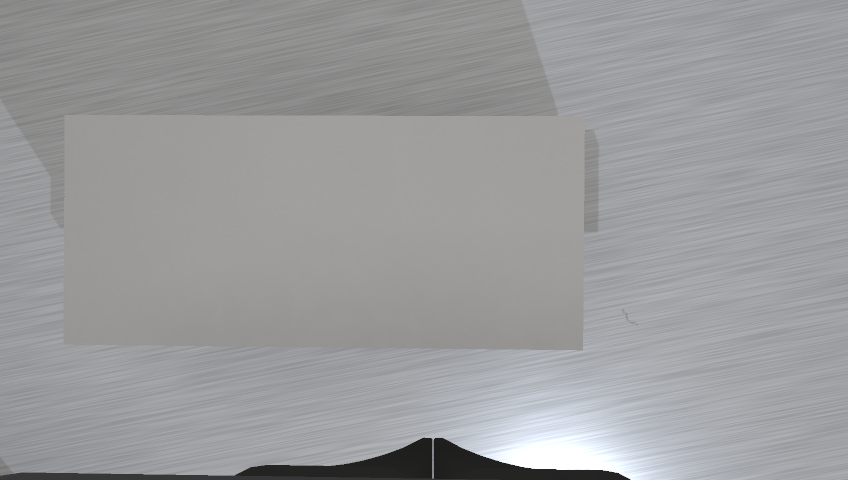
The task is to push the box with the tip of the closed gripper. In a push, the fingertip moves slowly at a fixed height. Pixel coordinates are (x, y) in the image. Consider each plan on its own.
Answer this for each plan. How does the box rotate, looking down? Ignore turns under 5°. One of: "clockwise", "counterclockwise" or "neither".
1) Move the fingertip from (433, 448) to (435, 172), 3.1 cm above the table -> counterclockwise
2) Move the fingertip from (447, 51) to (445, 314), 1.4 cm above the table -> clockwise
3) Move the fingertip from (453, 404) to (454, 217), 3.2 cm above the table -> counterclockwise
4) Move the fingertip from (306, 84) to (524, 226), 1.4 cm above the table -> clockwise
